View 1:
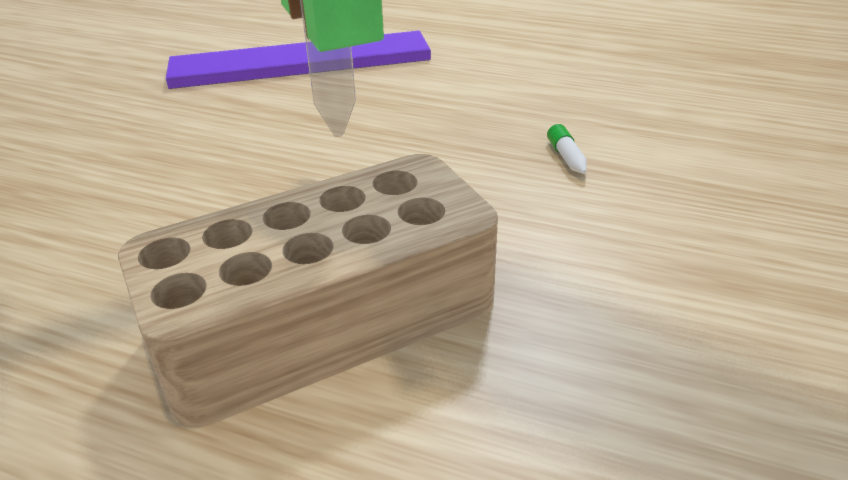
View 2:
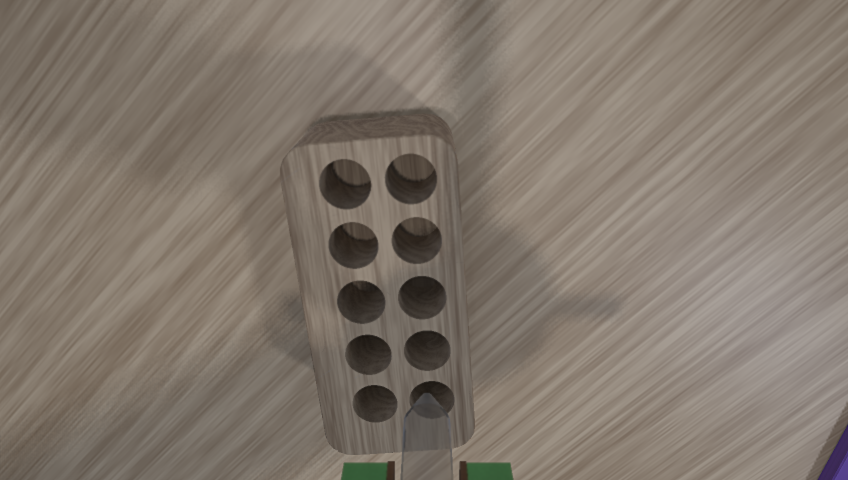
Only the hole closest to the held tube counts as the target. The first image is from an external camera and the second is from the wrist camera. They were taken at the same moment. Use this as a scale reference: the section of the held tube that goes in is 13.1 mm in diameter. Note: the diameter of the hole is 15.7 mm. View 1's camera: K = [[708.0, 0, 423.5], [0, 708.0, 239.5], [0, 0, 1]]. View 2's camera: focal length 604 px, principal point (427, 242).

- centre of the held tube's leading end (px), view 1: (338, 134)
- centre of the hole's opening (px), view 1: (342, 198)
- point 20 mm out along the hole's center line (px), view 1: (336, 147)
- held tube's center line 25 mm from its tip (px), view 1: (330, 60)
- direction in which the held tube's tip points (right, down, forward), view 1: [0.02, 0.79, 0.61]
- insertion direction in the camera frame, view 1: [0.02, 0.79, 0.61]
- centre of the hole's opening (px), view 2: (427, 350)
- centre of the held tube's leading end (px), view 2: (426, 397)
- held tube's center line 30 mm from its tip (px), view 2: (426, 469)
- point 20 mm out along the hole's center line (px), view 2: (427, 385)
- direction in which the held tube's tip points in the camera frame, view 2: [0.00, -0.37, 0.93]
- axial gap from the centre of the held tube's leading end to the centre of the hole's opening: 24 mm
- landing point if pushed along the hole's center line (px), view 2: (426, 353)
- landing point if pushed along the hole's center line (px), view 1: (345, 198)

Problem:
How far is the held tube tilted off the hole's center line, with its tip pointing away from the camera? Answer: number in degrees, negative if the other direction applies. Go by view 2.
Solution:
0

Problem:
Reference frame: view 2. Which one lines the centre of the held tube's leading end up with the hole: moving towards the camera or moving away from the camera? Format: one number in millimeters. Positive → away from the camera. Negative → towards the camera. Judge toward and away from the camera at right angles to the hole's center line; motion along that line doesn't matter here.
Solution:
-1

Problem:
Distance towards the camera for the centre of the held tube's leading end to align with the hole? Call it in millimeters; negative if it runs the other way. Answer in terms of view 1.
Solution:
0
